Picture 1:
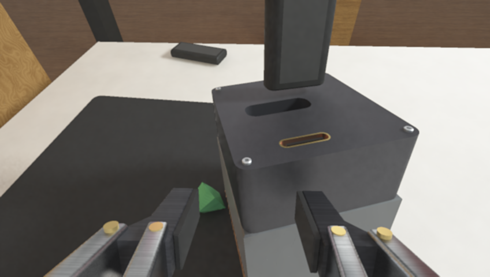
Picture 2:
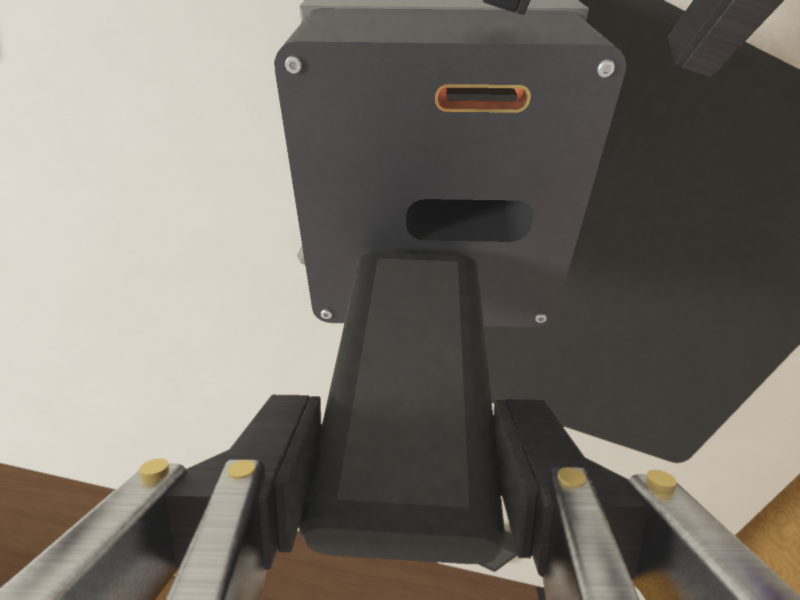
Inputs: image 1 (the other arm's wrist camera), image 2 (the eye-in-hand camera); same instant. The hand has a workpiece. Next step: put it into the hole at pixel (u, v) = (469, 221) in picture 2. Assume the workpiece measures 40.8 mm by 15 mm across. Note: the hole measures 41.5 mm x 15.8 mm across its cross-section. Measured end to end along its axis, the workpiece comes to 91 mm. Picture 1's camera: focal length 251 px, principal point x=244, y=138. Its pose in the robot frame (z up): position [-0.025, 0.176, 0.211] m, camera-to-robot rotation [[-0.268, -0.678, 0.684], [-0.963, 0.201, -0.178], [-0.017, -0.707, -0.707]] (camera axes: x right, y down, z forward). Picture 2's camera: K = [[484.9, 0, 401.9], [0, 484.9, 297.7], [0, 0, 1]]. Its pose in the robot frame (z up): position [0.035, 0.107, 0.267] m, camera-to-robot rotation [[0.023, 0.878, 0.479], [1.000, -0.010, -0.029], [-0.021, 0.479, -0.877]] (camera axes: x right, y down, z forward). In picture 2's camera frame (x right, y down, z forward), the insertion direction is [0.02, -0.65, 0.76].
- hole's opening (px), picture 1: x=278, y=106
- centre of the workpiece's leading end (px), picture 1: x=293, y=84
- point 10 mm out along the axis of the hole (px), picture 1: x=278, y=91
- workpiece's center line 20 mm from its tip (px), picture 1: x=296, y=54
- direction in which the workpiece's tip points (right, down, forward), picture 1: [0.03, 0.83, 0.55]
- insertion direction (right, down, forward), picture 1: [0.07, 0.83, 0.55]
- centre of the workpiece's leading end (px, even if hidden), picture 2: x=417, y=269
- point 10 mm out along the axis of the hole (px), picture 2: x=471, y=238
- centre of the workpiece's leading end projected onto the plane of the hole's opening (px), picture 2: x=417, y=259
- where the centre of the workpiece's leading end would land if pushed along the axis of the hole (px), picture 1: x=293, y=93

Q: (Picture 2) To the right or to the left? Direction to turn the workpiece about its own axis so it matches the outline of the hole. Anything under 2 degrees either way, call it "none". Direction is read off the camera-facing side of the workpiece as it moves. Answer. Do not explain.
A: none

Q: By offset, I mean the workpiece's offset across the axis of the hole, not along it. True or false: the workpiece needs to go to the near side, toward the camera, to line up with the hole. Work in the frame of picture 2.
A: True

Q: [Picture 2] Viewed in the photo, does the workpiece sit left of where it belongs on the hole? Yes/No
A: Yes

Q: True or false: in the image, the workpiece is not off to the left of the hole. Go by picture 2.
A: False

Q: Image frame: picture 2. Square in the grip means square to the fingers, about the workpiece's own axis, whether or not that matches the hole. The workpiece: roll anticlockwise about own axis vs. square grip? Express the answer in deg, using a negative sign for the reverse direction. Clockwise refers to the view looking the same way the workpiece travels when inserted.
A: 0

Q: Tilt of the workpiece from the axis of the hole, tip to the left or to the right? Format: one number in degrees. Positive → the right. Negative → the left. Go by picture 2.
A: +2

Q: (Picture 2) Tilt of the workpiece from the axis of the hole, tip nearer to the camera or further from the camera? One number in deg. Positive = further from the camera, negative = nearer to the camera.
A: +1

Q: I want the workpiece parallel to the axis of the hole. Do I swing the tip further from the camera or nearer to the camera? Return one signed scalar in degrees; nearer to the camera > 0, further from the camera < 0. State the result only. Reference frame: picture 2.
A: +1

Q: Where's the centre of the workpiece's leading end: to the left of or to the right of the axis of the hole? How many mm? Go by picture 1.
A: 9.5 mm right

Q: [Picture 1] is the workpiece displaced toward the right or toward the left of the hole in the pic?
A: toward the right

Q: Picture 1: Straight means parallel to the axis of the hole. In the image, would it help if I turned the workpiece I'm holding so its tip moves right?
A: Yes

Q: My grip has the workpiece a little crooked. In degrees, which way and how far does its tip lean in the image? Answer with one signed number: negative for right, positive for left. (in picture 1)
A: 2°
